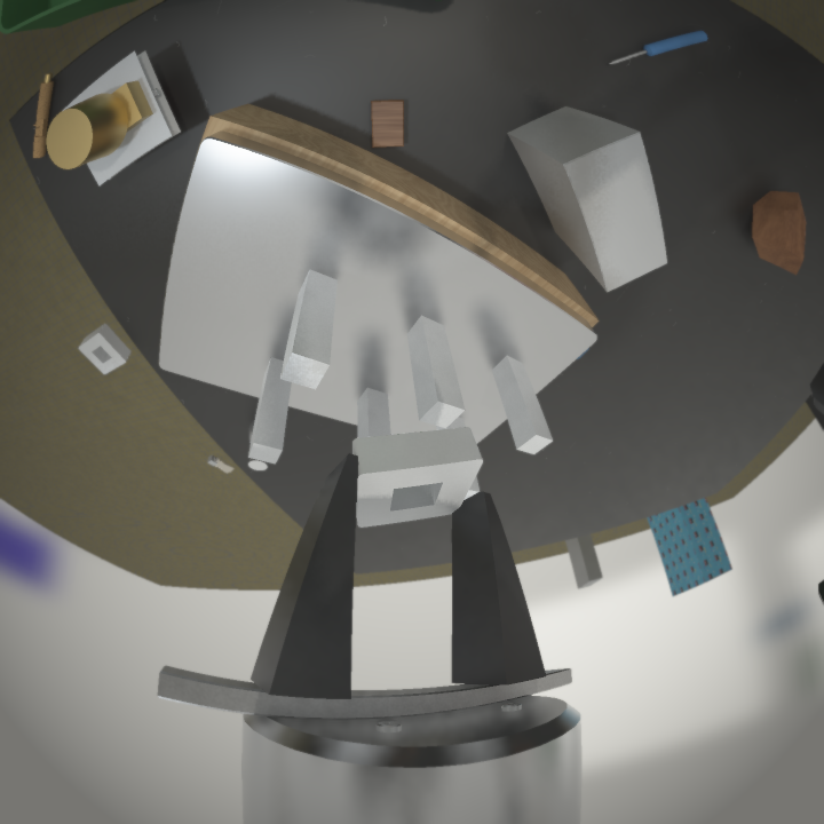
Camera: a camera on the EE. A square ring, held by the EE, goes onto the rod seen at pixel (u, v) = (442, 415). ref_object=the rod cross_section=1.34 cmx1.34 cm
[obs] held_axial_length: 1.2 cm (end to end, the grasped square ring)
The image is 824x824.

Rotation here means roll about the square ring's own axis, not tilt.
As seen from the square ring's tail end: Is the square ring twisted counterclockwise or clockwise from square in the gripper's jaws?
Counterclockwise
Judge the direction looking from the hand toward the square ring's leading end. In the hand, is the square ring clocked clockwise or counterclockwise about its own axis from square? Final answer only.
Counterclockwise
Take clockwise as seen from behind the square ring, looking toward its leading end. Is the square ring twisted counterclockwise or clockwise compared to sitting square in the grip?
Counterclockwise
